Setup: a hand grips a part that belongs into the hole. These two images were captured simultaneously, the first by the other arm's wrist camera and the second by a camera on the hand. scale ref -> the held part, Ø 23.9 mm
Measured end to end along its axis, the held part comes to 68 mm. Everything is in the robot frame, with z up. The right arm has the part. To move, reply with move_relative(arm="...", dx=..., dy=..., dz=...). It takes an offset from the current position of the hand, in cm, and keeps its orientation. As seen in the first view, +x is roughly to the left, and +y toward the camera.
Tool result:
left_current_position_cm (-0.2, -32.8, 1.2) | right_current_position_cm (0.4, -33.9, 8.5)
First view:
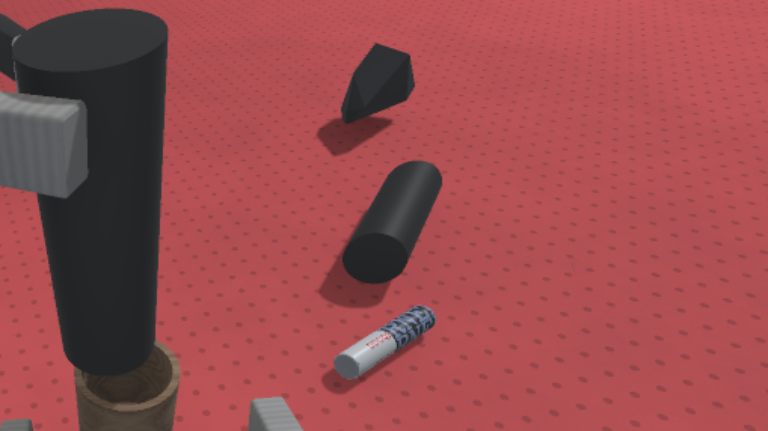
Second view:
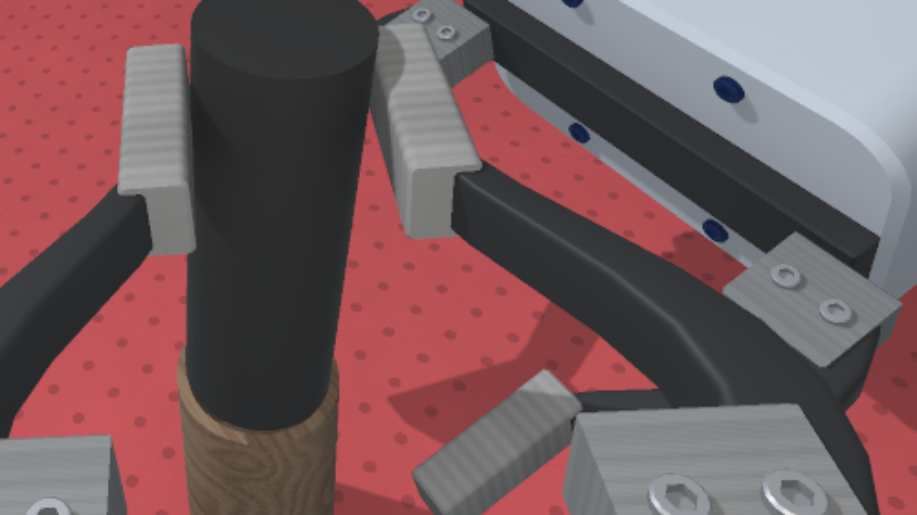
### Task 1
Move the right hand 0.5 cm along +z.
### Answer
move_relative(arm="right", dx=0.0, dy=0.0, dz=0.5)
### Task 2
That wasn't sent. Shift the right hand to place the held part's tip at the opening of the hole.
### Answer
move_relative(arm="right", dx=-0.5, dy=0.2, dz=-0.9)
